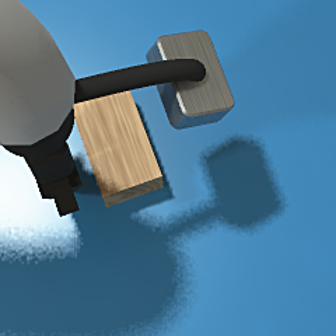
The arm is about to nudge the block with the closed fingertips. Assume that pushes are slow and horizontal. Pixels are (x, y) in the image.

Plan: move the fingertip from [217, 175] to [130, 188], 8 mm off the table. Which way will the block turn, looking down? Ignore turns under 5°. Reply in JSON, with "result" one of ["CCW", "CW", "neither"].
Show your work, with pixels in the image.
In the image, it goes mostly left.
The center of mass is at [116, 146].
The push's line passes below the center of mass.
Pushing left, below the center of mass, turns it clockwise.
Answer: {"result": "CW"}
